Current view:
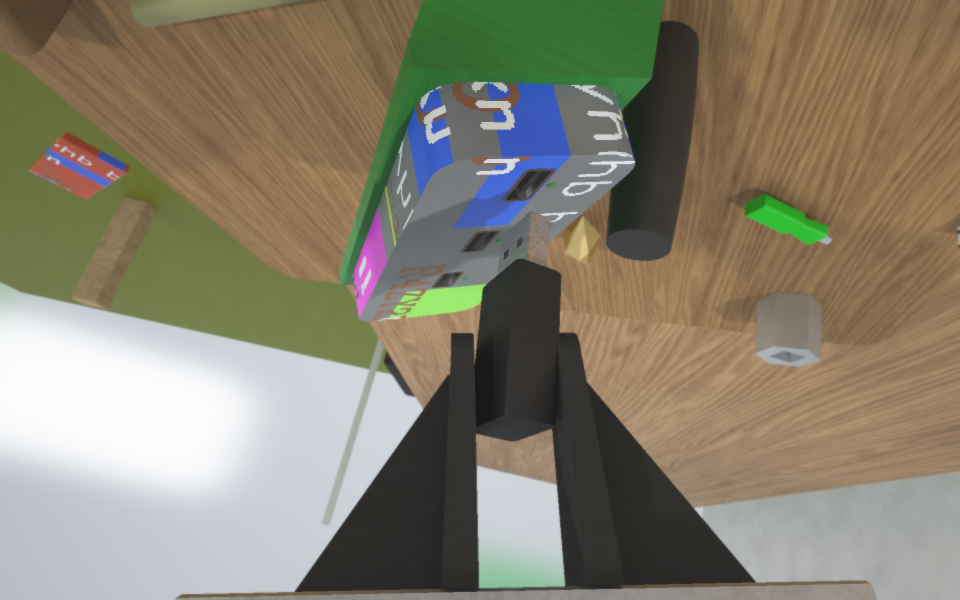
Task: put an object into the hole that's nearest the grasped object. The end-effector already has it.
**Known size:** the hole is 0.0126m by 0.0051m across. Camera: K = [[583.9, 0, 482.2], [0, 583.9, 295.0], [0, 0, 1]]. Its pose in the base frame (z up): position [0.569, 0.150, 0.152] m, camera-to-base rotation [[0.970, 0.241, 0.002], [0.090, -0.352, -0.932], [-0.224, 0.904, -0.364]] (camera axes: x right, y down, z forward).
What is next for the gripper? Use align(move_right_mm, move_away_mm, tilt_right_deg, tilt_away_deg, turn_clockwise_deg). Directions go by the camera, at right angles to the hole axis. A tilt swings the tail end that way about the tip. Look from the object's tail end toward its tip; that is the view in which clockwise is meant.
align(2.5, -2.2, 14, 17, -9)
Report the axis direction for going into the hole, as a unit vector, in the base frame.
[-0.42, 0.10, -0.90]
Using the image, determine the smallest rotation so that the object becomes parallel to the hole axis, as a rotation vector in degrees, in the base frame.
[12, 18, -3]
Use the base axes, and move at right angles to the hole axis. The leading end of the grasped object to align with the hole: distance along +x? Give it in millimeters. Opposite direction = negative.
2
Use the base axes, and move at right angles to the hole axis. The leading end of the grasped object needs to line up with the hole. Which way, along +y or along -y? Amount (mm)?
+y, 3 mm
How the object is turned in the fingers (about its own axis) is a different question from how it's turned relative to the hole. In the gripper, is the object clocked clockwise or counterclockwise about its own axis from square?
clockwise
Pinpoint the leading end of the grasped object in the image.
(524, 228)
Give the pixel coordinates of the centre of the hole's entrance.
(527, 185)
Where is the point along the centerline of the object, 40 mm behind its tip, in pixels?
(510, 423)
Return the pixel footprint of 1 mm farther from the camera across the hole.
2.0
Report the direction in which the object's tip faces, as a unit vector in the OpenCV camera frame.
[0.09, -0.88, 0.46]
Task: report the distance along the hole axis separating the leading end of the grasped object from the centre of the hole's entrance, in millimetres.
8 mm
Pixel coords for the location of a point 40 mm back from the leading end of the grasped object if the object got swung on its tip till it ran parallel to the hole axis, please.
(569, 427)
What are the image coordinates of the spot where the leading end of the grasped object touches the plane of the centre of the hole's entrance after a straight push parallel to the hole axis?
(516, 192)
